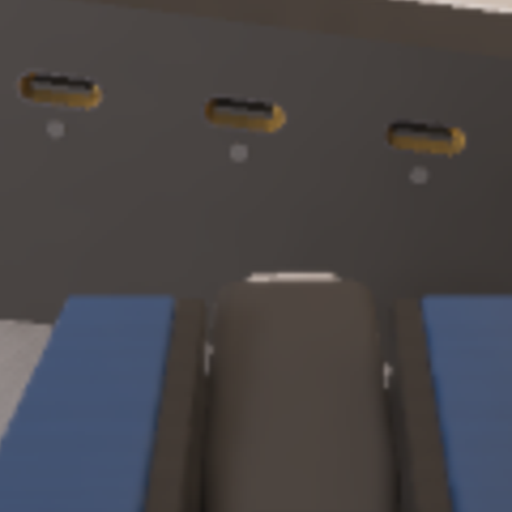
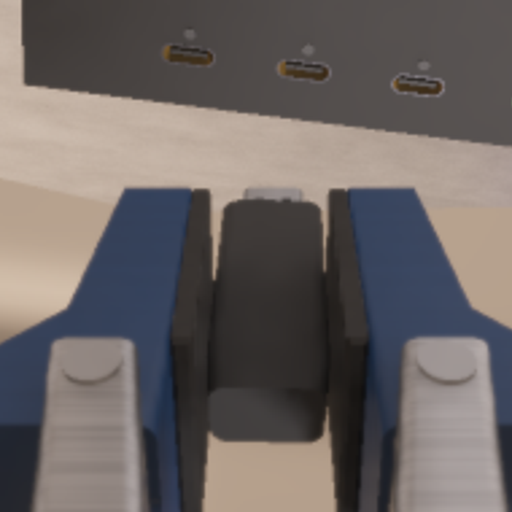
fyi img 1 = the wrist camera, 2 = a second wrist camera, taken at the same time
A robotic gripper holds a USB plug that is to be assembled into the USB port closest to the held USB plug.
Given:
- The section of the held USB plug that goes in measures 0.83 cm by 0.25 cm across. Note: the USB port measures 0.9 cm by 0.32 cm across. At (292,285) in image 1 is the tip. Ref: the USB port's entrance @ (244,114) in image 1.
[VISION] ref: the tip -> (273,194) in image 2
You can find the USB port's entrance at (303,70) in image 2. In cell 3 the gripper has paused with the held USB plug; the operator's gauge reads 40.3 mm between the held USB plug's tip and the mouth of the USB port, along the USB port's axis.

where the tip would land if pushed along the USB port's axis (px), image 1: (288,143)

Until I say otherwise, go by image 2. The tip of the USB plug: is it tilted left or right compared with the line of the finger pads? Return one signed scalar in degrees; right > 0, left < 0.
1
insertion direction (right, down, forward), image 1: [-0.02, -0.32, 0.95]
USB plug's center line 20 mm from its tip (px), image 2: (270,292)

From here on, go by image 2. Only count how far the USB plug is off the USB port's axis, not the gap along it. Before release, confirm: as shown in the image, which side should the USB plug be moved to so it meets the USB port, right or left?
Right

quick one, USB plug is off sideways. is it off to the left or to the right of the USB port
to the left

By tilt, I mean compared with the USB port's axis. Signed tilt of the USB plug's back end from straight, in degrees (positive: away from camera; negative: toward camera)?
-3°

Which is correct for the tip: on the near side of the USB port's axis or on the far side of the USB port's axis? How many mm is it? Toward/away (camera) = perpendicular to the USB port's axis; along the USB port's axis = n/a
near side, 3.5 mm

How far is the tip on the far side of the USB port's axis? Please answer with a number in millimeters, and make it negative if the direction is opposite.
-3.5

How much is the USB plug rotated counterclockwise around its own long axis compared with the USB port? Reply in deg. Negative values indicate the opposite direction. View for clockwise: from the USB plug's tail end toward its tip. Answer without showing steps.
8
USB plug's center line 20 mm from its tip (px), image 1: (297,408)

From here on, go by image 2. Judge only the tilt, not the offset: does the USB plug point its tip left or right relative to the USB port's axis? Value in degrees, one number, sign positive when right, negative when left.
0
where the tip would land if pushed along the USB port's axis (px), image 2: (276,53)
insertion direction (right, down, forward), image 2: [0.02, -0.53, 0.85]
